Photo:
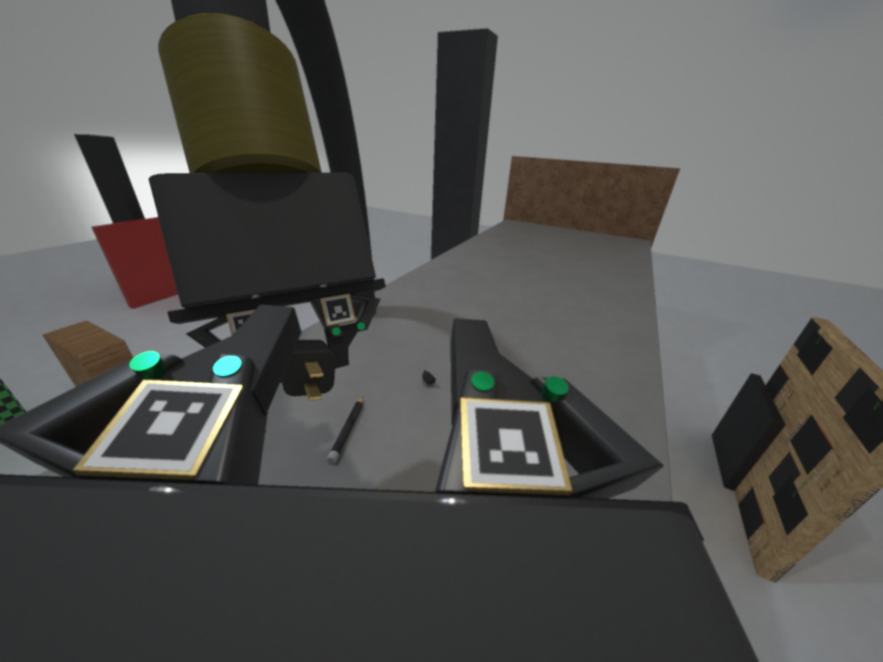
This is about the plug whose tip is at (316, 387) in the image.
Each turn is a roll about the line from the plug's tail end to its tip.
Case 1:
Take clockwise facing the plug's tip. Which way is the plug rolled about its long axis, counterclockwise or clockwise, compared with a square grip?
clockwise
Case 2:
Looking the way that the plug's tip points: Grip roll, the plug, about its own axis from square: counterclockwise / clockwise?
counterclockwise
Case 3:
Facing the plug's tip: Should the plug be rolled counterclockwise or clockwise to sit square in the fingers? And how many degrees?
counterclockwise, 13°
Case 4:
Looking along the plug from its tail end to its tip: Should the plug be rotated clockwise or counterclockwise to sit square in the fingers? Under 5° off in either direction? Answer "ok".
clockwise
